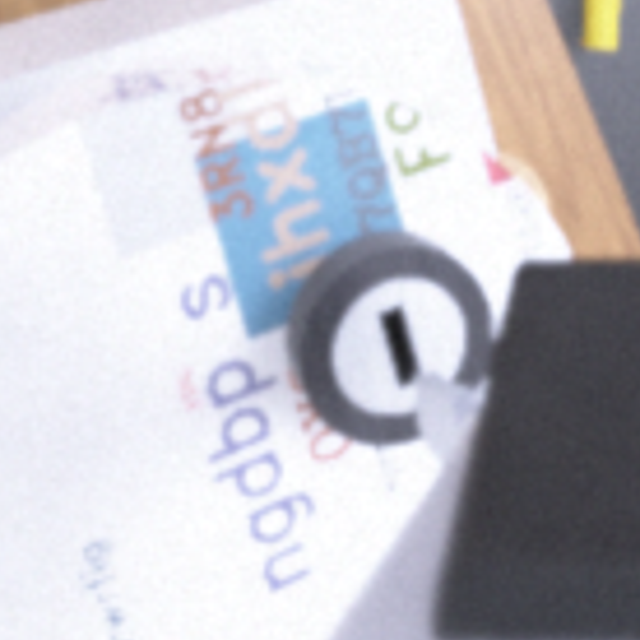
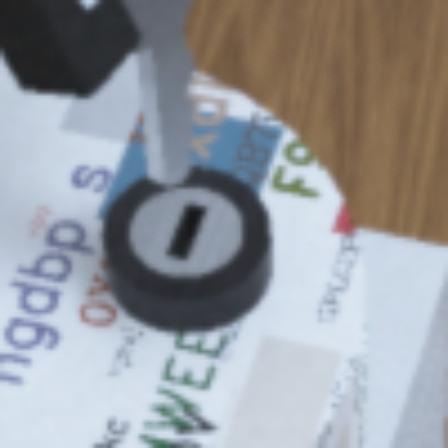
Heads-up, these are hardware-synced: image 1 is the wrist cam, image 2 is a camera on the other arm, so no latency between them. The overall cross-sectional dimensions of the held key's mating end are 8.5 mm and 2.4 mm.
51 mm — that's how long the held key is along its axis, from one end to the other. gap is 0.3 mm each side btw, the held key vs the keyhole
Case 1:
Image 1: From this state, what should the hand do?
Roll the held key 16° counterclockwise, as seen from its rear end. Move the held key 1 mm right. Then slide it straight in.
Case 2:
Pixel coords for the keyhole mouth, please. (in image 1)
(400, 346)
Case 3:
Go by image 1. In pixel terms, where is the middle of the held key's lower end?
(425, 385)
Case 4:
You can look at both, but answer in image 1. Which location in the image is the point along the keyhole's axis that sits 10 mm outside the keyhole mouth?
(427, 378)
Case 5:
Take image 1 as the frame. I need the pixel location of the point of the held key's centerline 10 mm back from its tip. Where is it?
(456, 423)
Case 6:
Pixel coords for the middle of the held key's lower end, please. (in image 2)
(177, 174)
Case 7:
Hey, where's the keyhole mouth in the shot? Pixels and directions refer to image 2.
(186, 231)
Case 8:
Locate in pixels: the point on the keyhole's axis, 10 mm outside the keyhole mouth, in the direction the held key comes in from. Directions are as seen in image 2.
(182, 182)
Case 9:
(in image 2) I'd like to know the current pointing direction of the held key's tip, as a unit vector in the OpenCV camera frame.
[0.02, 0.60, 0.80]
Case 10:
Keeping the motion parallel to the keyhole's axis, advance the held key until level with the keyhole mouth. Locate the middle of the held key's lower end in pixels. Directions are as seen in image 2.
(182, 230)
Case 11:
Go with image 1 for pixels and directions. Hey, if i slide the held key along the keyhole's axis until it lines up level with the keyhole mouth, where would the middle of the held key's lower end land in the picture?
(395, 348)
